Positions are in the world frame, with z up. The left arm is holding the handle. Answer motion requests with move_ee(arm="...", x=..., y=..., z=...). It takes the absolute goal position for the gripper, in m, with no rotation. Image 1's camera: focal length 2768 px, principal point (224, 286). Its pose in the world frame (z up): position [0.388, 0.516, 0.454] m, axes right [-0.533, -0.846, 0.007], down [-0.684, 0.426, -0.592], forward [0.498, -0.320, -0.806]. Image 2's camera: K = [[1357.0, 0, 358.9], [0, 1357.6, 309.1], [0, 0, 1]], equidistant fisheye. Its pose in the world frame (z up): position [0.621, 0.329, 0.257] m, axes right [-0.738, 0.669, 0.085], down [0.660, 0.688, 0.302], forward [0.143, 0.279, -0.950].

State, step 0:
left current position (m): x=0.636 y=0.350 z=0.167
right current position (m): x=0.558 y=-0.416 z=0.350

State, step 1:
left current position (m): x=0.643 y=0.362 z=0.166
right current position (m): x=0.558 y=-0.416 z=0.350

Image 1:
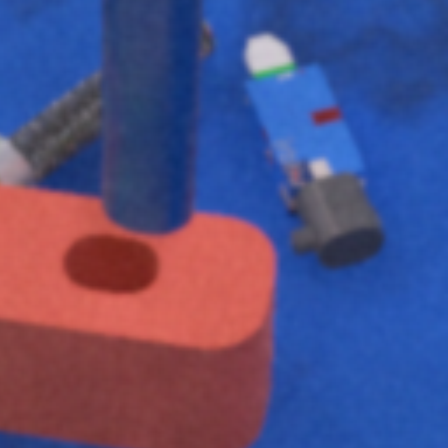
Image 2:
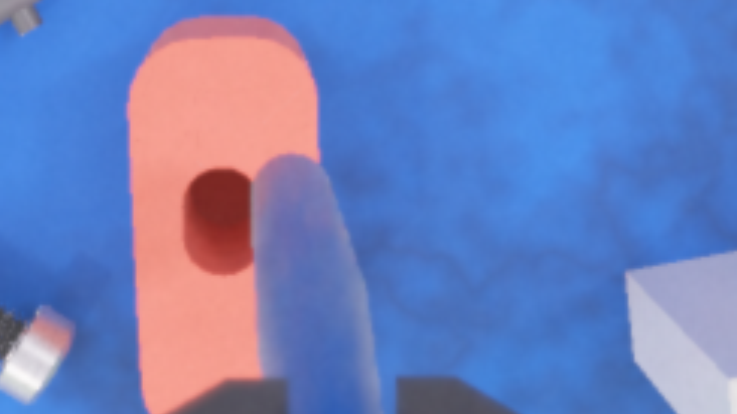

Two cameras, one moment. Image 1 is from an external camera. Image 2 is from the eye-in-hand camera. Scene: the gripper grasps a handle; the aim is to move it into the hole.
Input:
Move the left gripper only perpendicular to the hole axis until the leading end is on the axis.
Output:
move_ee(arm="left", x=0.657, y=0.362, z=0.166)
